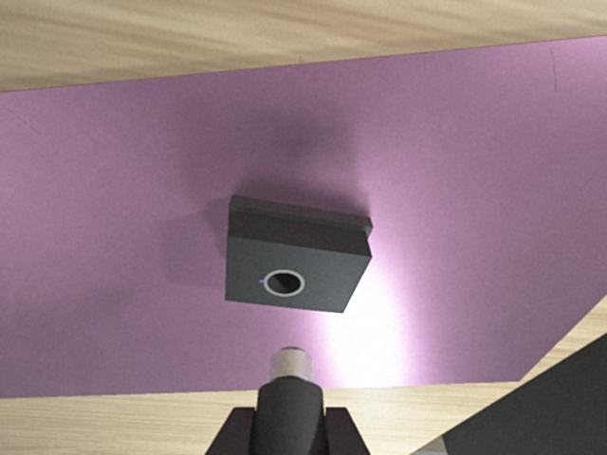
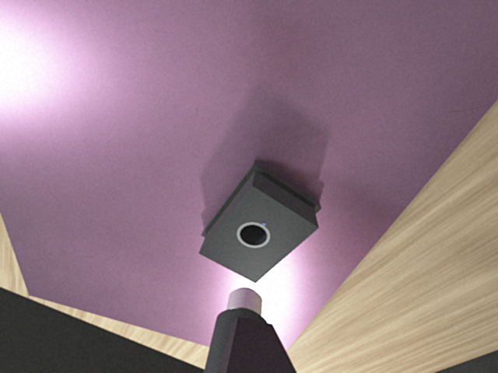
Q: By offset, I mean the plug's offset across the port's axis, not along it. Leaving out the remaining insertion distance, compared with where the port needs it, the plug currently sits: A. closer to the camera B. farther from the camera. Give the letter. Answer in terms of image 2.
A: B
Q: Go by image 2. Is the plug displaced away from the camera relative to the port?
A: Yes
